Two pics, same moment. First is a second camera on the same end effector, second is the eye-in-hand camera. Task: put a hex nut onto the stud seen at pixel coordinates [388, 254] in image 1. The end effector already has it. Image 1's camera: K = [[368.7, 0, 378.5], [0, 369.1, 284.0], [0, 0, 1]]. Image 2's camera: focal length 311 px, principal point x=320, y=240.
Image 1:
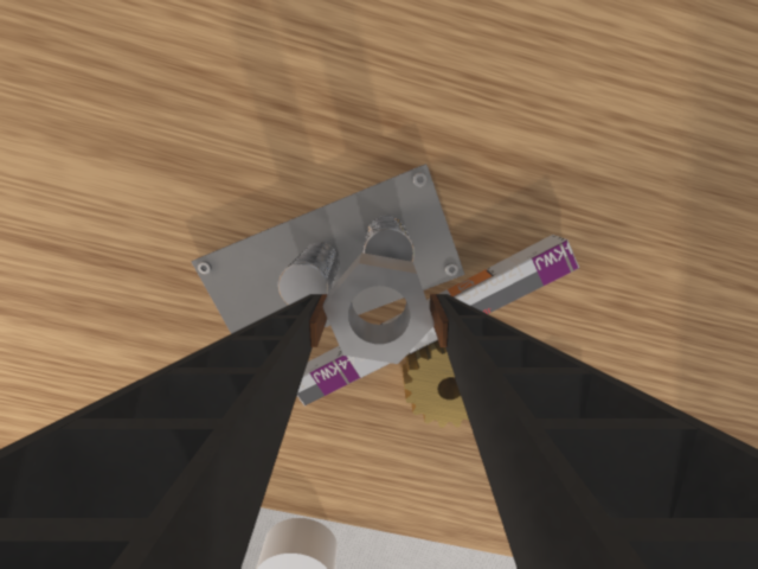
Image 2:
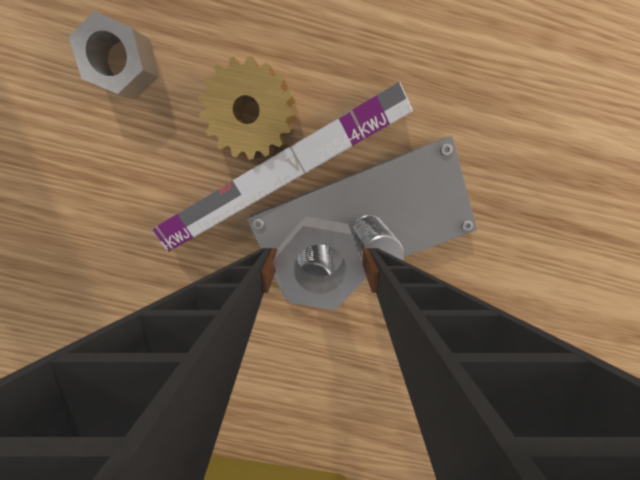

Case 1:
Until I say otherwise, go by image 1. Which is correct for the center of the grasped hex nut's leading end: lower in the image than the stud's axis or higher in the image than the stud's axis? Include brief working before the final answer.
Leading end at x=379, y=299, stud at x=388, y=254
Gap along the axis ≈ 6.2 mm
Pushed straight on, it lands at x=379, y=293
Its miss has a component of 39.8 px down in the image
Scale that way ≈ 2.56 px/mm
Offset = 39.8 / 2.56 = 15.5 mm
Answer: lower
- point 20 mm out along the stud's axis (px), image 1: x=390, y=266
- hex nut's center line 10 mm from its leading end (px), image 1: x=379, y=308
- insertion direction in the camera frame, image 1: [0.00, -0.28, 0.96]
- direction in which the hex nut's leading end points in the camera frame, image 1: [0.00, -0.28, 0.96]
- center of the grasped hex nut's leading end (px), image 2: x=319, y=255
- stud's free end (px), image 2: x=312, y=282
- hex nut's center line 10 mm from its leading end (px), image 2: x=319, y=263
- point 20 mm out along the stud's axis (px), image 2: x=311, y=302
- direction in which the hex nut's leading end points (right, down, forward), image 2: [0.00, -0.28, 0.96]
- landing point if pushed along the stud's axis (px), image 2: x=319, y=250
